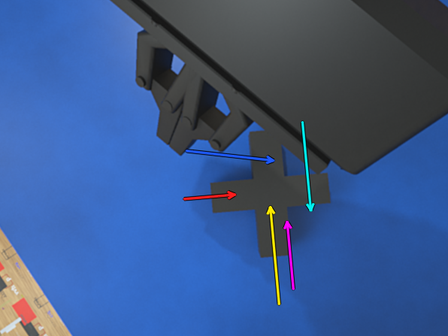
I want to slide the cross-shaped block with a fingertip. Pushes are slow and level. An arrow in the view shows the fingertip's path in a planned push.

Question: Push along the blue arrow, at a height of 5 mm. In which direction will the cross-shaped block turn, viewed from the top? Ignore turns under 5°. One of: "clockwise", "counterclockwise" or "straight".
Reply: clockwise
